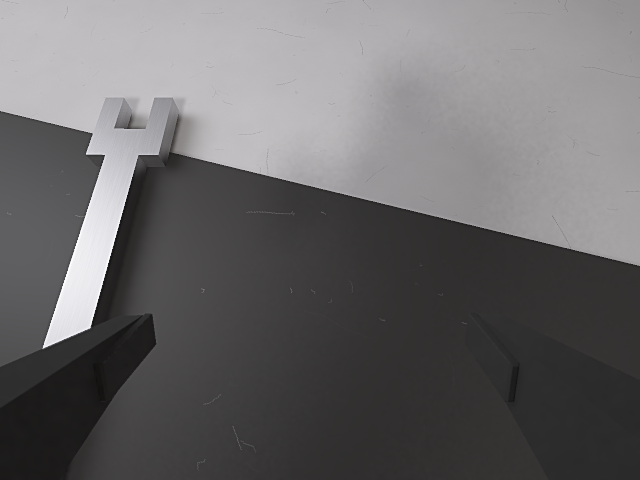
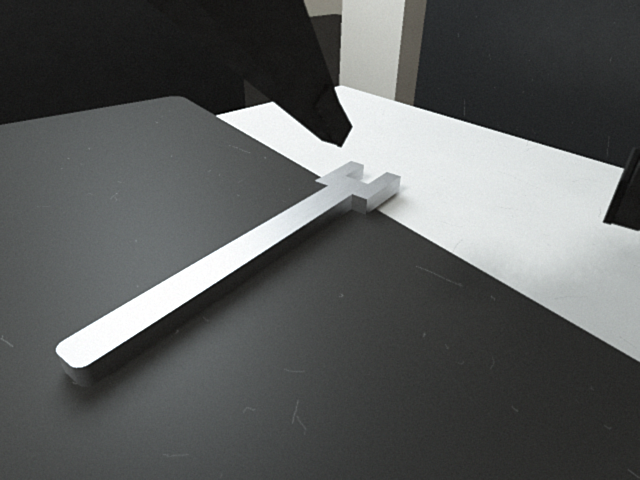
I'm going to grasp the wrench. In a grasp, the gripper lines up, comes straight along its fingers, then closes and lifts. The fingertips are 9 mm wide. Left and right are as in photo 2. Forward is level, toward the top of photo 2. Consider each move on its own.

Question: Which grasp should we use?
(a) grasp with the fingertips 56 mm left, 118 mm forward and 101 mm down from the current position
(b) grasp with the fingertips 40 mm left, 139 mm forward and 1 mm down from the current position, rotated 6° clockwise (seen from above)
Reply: (a)

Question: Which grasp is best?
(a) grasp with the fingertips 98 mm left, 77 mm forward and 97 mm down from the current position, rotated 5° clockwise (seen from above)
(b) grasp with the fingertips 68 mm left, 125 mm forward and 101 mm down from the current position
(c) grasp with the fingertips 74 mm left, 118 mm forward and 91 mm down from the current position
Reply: (b)

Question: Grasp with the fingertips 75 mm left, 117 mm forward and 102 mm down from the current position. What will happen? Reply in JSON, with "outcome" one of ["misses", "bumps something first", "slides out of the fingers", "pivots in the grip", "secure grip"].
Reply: {"outcome": "secure grip"}
